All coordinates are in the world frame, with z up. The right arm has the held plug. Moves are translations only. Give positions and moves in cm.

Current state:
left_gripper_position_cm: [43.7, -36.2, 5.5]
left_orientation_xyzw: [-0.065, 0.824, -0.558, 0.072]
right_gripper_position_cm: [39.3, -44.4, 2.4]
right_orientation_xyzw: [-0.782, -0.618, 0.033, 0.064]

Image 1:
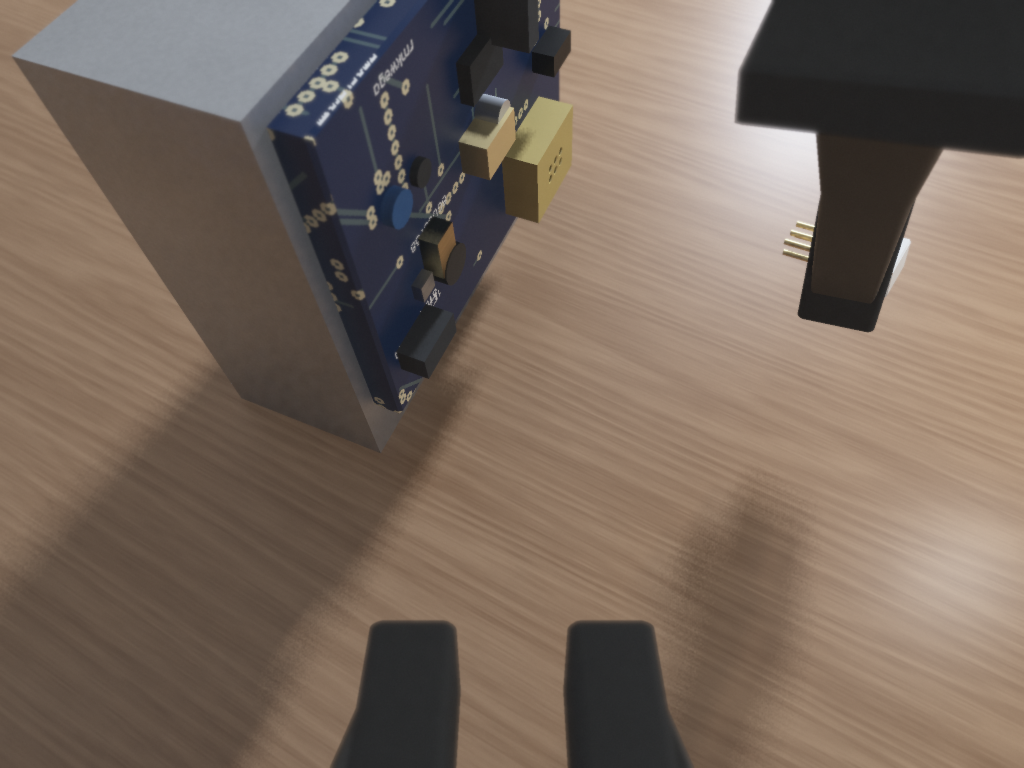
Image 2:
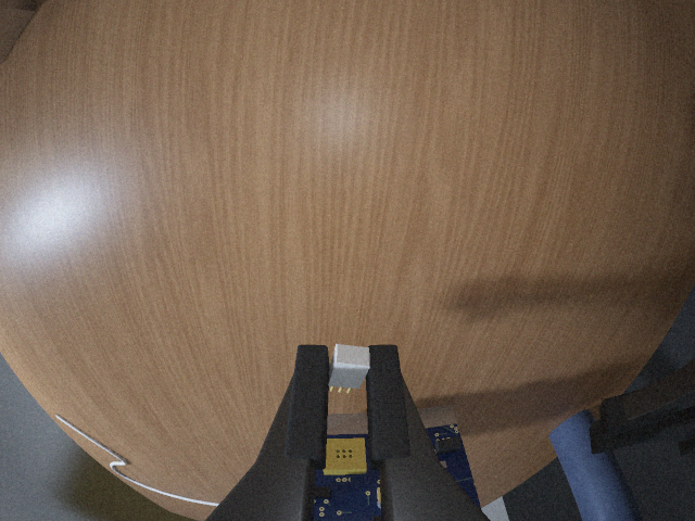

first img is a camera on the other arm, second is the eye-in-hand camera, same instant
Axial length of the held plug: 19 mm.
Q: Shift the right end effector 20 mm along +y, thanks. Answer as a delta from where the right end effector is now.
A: [0.0, 2.0, 0.0]
